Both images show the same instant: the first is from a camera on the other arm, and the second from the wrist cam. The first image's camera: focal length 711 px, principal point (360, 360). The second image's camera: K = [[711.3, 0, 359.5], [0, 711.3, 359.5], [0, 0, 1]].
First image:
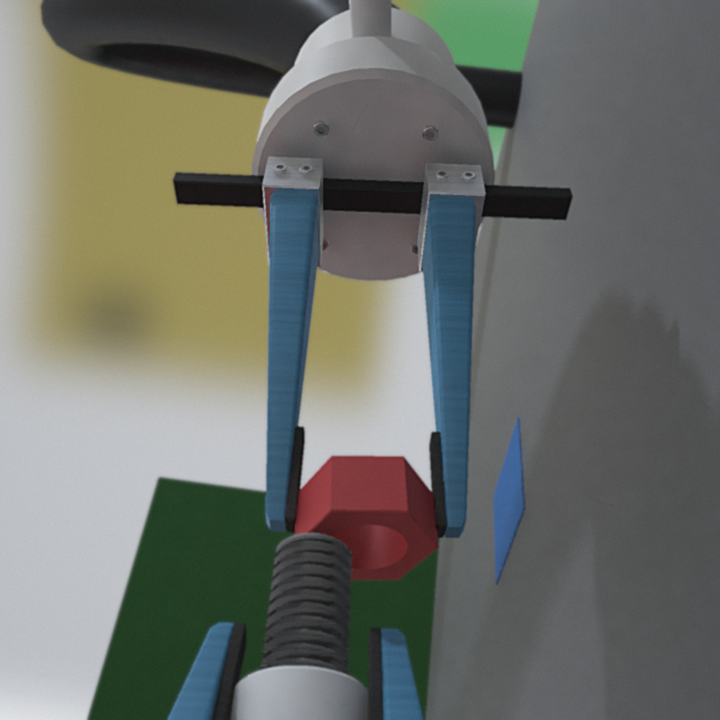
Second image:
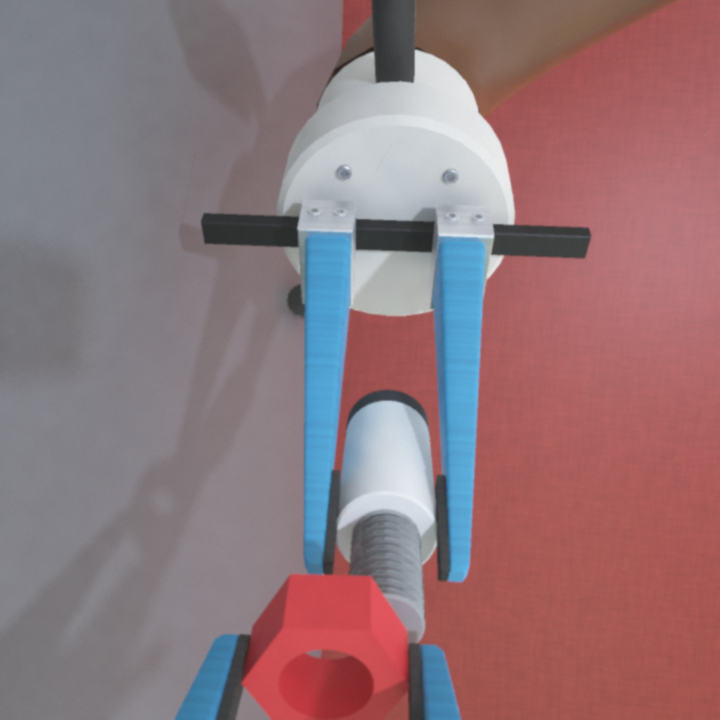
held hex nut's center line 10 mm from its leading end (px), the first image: (365, 506)
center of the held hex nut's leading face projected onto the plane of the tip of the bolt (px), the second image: (330, 622)
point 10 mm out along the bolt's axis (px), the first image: (317, 511)

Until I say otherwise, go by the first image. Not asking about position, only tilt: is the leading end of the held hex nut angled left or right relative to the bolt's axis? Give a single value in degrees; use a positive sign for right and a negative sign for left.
2
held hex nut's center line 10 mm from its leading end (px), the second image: (327, 668)
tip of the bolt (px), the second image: (385, 626)
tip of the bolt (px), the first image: (314, 552)

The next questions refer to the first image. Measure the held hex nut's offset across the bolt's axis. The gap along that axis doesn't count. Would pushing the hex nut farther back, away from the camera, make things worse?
No

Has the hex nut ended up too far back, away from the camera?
No
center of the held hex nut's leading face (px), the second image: (329, 626)
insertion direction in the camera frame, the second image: [0.04, -0.40, 0.91]
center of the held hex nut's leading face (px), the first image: (366, 547)
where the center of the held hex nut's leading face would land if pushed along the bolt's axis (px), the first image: (366, 553)
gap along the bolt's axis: 1 mm
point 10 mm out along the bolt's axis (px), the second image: (384, 668)

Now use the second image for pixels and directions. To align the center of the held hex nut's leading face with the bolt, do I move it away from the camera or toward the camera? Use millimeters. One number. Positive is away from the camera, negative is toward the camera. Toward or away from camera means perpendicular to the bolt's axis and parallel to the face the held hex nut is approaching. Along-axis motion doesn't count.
0

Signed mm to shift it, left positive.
-11 mm

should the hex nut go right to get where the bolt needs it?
yes
